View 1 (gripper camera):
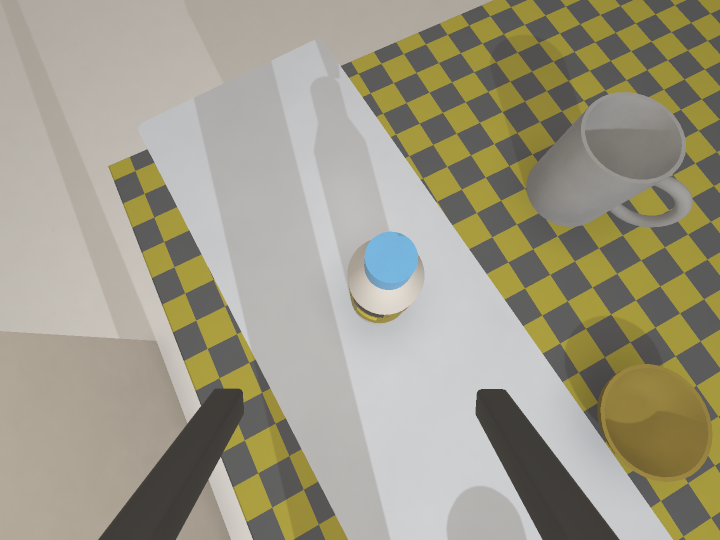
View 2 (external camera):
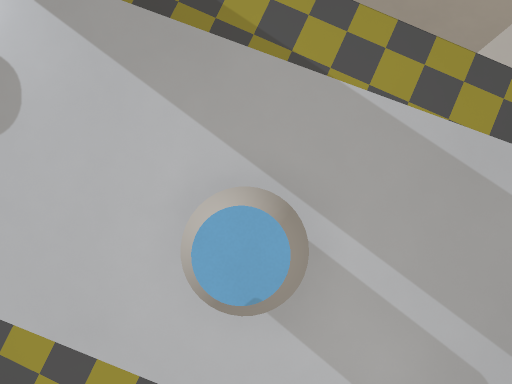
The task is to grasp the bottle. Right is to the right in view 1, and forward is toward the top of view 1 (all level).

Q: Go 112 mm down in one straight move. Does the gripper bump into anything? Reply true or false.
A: false
